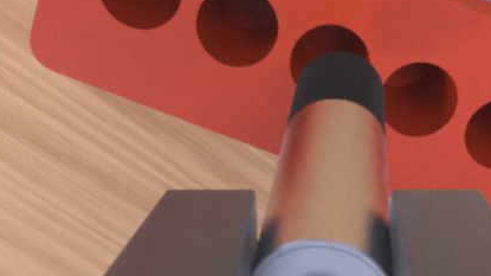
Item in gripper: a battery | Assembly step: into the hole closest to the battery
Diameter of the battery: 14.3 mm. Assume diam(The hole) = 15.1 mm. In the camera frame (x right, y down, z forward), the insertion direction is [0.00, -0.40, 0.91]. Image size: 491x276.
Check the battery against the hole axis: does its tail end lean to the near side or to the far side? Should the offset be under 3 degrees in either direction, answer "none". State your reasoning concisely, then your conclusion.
If it were straight, the battery would be seen about 18° from end-on
It's seen about 24° from end-on
Its tail end leans 24 - 18 = 6° to the far side, so its leading end points to the near side
Final answer: far side
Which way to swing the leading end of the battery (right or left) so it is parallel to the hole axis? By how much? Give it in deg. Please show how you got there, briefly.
Leading end at (339, 92)
30 mm back along its center line: (330, 190)
If it were straight, that would be at (345, 168)
The difference has a component of 16.5 px left
At about 8.16 px/mm, that's 16.5 / 8.16 = 2.0 mm
Its tail end leans asin(2.0 / 30) = 4° that way, so its leading end points right
Final answer: left, 4 degrees
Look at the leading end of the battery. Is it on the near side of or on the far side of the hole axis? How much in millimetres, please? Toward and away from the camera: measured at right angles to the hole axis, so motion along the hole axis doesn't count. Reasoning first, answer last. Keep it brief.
Leading end at (339, 92), hole at (329, 64)
Gap along the axis ≈ 16.4 mm
Pushed straight in, it lands at (337, 65)
Its miss has a component of 1.0 px to the far side
Scale that way ≈ 5.22 px/mm
Offset = 1.0 / 5.22 = 0.2 mm
Final answer: far side, 0.2 mm
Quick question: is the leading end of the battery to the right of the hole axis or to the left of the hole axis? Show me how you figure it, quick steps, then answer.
Leading end at (339, 92), hole at (329, 64)
Gap along the axis ≈ 16.4 mm
Pushed straight in, it lands at (337, 65)
Its miss has a component of 7.7 px right
Scale that way ≈ 5.35 px/mm
Offset = 7.7 / 5.35 = 1.4 mm
Final answer: right
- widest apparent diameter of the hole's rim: 80 px
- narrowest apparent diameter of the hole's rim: 78 px
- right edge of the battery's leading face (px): (383, 90)
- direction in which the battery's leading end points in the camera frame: [0.06, -0.49, 0.87]
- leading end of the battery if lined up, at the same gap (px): (330, 91)
